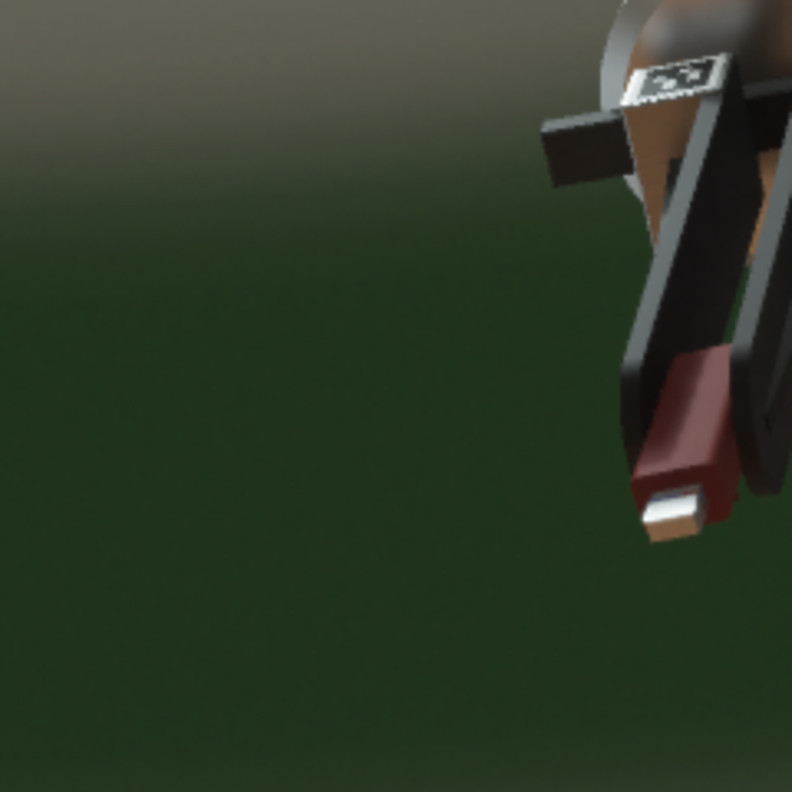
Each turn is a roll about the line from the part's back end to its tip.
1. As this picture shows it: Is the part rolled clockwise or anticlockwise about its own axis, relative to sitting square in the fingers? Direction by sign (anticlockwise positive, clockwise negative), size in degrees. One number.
5

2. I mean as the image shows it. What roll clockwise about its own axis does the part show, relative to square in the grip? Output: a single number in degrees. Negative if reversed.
-5
